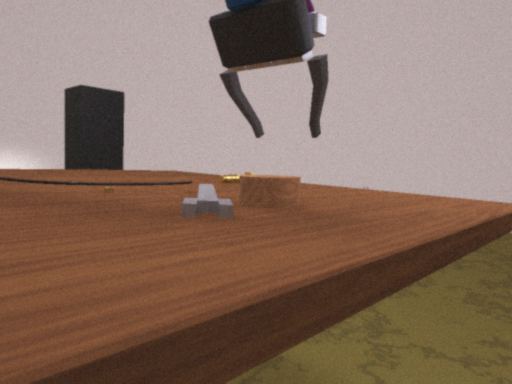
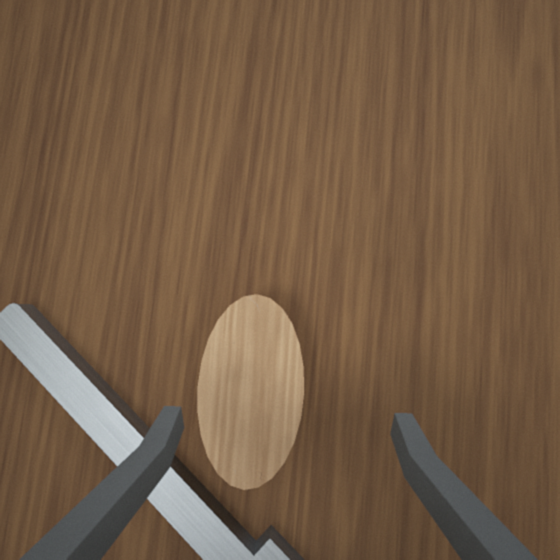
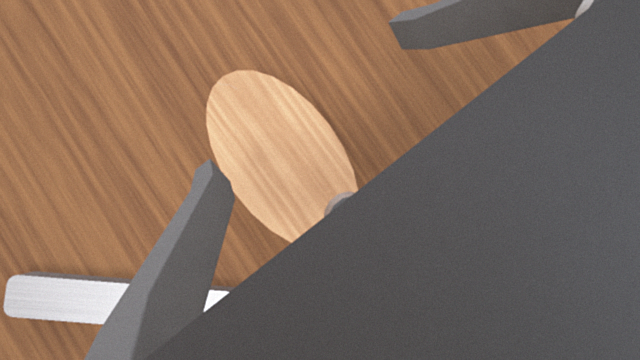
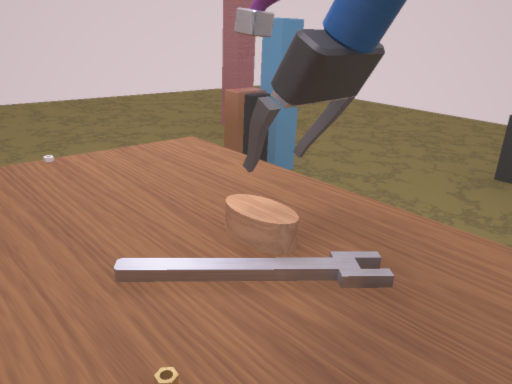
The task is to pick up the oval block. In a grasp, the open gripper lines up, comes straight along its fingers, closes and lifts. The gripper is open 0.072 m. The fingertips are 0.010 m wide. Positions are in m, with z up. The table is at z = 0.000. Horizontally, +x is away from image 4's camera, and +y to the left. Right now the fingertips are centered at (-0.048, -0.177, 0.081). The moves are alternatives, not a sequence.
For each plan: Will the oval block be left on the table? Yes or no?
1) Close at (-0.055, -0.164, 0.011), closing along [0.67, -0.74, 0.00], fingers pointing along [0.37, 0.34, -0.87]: No
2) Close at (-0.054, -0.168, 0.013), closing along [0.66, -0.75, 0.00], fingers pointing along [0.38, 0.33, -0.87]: No
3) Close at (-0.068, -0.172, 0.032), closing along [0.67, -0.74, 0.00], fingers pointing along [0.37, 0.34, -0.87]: No
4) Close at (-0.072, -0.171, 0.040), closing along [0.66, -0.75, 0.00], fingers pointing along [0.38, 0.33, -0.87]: Yes
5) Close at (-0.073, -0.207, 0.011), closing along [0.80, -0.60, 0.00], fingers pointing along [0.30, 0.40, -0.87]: Yes
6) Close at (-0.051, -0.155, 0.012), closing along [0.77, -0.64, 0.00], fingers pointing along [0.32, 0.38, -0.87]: No
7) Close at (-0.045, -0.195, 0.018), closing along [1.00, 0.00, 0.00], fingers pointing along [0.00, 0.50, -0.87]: Yes
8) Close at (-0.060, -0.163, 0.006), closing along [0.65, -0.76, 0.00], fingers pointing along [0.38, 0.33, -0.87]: No
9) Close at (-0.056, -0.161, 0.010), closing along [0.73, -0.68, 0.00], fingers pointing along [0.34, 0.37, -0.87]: No
